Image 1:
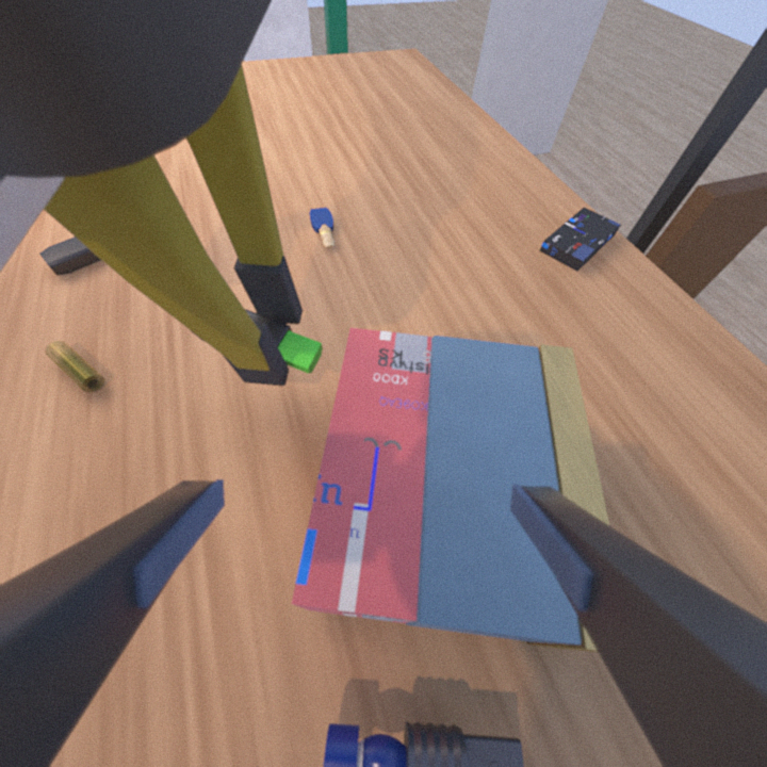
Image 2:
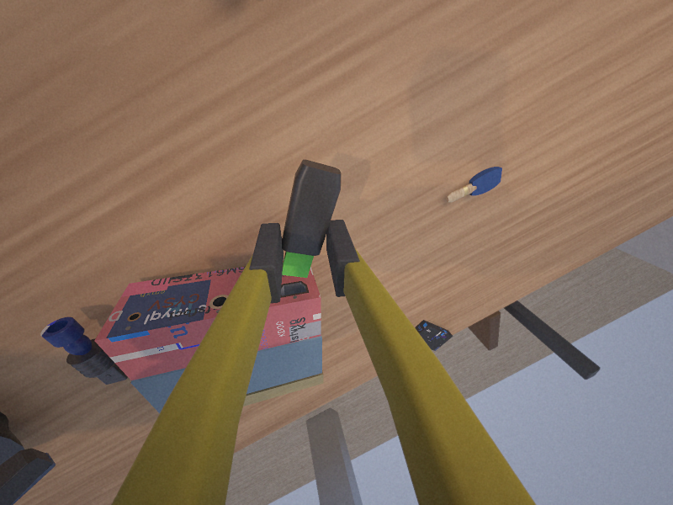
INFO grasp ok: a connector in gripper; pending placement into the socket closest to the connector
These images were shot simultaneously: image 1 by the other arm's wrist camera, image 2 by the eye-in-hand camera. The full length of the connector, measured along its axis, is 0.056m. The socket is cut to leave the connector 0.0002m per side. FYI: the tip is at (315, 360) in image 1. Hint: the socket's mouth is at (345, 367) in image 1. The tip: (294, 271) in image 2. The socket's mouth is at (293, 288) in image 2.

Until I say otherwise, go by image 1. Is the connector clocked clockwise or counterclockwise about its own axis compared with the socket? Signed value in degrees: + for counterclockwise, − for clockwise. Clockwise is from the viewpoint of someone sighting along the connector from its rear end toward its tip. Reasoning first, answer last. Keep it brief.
Across its tip, its midline runs from (308, 373) to (322, 347)
Matched to the socket, that would run from (308, 371) to (322, 348)
So it's rolled about 8° clockwise
=> -8
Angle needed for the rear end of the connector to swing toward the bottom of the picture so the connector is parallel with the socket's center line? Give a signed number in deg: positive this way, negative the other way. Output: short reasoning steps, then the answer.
Tip at (315, 360)
10 mm back along its center line: (294, 351)
If it were straight, that would be at (292, 357)
The difference has a component of 5.8 px toward the top of the picture
At about 2.37 px/mm, that's 5.8 / 2.37 = 2.4 mm
Its rear end leans asin(2.4 / 10) = 14° that way, so its tip points toward the bottom of the picture
=> 14
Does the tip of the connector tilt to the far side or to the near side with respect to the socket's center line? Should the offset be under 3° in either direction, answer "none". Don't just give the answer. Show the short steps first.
Tip at (315, 360)
10 mm back along its center line: (294, 351)
If it were straight, that would be at (292, 357)
The difference has a component of 0.6 px to the far side
At about 0.64 px/mm, that's 0.6 / 0.64 = 0.9 mm
Its rear end leans asin(0.9 / 10) = 5° that way, so its tip points to the near side
=> Near side
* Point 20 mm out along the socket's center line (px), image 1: (298, 362)
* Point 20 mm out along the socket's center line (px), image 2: (290, 260)
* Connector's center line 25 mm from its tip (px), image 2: (304, 231)
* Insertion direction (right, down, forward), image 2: [-0.03, 0.82, 0.57]
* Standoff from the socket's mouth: 12.9 mm
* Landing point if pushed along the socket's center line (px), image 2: (295, 289)
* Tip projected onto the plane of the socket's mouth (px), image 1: (346, 363)
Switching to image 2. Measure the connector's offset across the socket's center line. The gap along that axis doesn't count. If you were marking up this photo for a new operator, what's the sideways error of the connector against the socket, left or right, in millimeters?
Right, 1.5 mm
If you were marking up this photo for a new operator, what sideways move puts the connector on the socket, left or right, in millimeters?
Left, 1.5 mm
